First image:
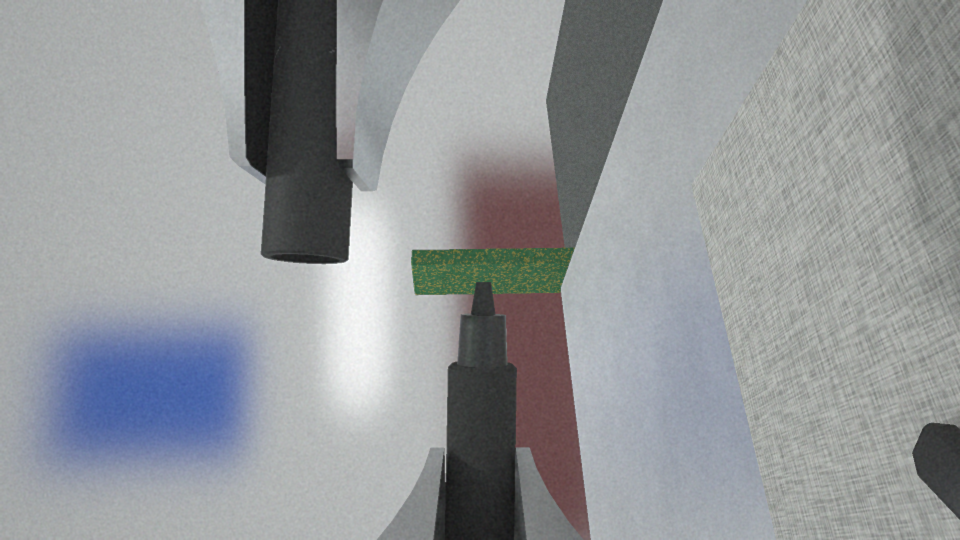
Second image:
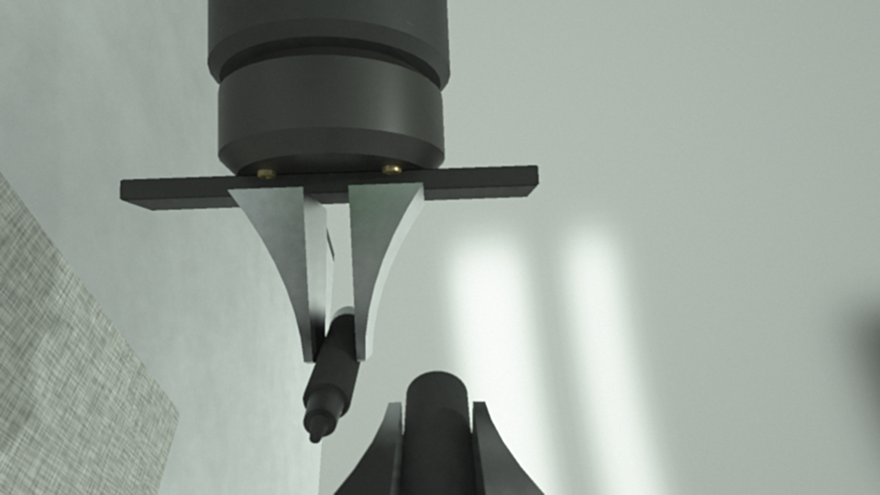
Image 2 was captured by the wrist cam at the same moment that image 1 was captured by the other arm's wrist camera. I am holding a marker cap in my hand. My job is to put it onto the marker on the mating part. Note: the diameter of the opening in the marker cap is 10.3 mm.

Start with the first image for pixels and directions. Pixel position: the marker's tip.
(483, 281)

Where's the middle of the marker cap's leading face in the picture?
(305, 258)

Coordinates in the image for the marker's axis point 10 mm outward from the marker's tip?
(484, 224)

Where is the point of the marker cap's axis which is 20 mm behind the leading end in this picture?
(313, 133)

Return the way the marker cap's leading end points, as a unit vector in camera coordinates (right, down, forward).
[-0.03, 0.99, -0.12]

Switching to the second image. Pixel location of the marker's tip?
(315, 438)

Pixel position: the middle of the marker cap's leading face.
(437, 395)

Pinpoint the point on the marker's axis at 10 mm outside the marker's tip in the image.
(305, 470)

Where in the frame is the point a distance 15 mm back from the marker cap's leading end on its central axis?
(437, 447)

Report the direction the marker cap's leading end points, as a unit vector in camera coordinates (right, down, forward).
[-0.01, -0.40, 0.92]

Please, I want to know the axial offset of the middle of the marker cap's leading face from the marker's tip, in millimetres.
3.0 mm

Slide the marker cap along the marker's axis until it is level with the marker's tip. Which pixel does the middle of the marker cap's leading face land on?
(436, 387)

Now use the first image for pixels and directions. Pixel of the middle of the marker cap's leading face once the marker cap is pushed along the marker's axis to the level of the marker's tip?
(305, 278)

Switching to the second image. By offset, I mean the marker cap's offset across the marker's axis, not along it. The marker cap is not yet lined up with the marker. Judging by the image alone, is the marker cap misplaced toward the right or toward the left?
Toward the right

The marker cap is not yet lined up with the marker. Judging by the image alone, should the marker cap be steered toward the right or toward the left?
Toward the left

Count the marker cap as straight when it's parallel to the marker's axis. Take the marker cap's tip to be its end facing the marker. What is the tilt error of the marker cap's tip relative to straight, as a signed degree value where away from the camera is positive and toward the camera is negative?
-5°

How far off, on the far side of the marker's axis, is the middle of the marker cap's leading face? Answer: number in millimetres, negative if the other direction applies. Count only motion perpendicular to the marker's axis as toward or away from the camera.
-17.2

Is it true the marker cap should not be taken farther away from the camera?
No

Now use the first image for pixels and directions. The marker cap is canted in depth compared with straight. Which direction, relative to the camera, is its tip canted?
Toward the camera
